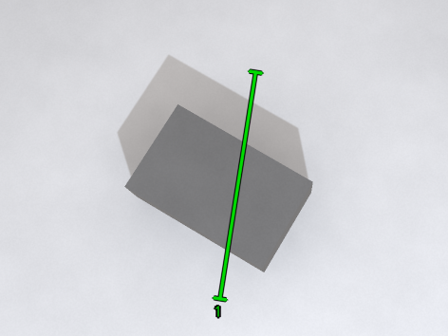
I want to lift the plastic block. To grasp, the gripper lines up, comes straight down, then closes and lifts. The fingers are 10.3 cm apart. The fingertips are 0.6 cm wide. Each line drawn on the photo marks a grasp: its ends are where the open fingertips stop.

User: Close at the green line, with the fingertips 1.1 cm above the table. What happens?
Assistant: It's held firmly, and lifts cleanly.
